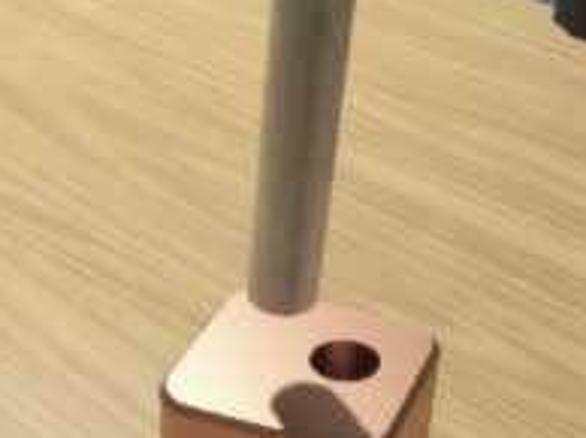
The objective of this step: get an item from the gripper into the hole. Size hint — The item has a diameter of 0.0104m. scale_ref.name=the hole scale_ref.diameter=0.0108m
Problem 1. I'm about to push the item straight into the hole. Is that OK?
No. Tilt the item's upper end 3° left and 3° towards the camera, pivoting on its lower end. Shift the item 9.7 mm right and 1.8 mm away from the camera. Then push it straight in.
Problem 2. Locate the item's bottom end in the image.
(281, 301)
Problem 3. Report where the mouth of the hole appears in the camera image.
(344, 360)
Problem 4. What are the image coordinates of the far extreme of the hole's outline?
(345, 339)
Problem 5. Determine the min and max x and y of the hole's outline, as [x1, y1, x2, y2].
[308, 339, 380, 382]
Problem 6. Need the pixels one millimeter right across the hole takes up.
6.7
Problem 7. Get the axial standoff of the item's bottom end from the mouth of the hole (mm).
11.1 mm
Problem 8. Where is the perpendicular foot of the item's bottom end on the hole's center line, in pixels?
(349, 297)
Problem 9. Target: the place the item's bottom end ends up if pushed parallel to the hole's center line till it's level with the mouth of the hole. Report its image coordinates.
(279, 364)
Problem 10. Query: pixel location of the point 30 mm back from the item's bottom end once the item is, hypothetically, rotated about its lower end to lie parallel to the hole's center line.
(288, 102)
